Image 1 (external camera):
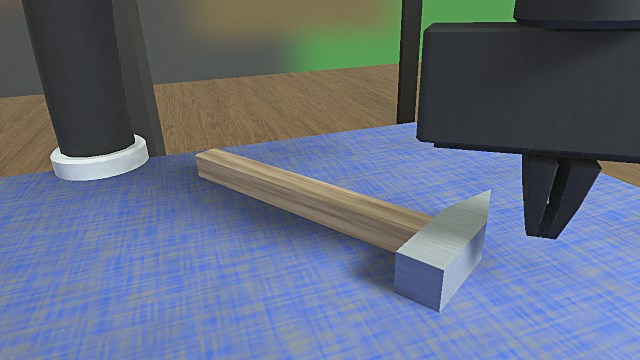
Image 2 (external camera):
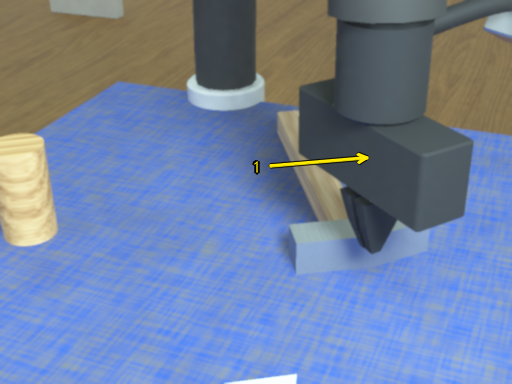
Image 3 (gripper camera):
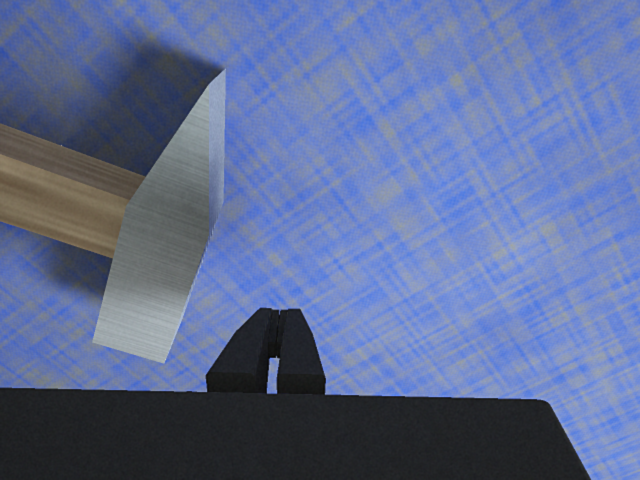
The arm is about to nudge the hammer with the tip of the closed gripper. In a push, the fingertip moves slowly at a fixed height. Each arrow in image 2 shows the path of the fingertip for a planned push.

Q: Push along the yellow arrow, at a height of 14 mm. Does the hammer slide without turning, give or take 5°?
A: No.
